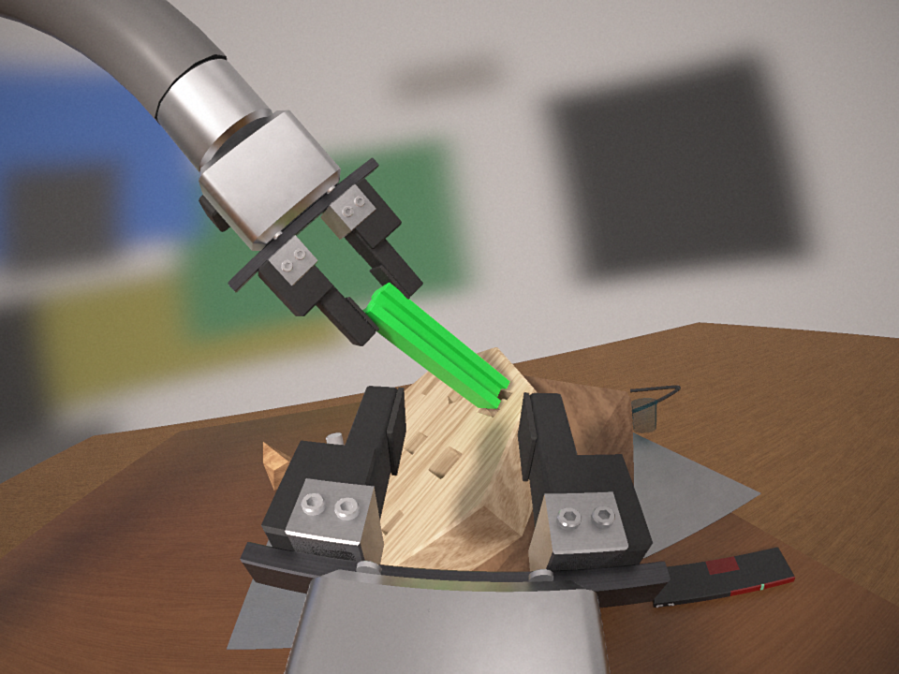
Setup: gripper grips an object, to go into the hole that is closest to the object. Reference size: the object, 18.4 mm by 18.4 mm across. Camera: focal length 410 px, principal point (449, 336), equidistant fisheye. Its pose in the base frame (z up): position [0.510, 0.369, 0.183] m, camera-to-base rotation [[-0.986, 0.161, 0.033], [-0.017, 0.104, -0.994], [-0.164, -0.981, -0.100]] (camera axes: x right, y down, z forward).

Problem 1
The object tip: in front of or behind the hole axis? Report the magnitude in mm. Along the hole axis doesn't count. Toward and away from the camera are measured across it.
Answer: 1.1 mm in front

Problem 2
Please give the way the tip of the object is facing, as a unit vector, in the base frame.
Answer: [-0.61, -0.31, -0.73]

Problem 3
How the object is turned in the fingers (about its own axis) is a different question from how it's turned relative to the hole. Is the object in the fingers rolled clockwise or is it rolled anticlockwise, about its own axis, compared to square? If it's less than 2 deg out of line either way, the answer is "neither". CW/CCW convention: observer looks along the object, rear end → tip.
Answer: Anticlockwise

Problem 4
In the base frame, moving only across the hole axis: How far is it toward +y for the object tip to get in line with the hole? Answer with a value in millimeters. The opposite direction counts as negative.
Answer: -0.8

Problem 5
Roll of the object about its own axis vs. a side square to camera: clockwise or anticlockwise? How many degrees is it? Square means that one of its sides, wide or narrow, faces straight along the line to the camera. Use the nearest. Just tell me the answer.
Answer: 22.7 deg anticlockwise

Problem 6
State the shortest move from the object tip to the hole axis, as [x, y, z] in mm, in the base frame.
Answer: [2.5, -0.8, -1.3]

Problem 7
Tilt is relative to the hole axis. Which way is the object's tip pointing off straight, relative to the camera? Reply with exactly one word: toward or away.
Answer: away

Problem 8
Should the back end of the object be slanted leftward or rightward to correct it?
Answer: It should be slanted rightward.

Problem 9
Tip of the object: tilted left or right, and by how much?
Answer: Right by 8.5°

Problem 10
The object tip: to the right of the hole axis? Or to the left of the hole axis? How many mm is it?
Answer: 2.7 mm right

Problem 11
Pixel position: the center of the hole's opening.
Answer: (494, 402)

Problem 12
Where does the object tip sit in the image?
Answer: (494, 395)

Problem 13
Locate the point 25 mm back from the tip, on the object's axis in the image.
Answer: (464, 372)

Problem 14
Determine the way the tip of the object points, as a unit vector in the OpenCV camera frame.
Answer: [0.72, 0.59, 0.36]

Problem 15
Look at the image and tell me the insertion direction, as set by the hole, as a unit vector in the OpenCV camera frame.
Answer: [0.63, 0.70, 0.33]

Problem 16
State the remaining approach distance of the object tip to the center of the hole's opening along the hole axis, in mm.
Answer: 4.0 mm

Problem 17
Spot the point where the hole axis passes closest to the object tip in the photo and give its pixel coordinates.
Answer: (490, 397)

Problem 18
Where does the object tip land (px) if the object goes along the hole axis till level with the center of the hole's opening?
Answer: (498, 399)
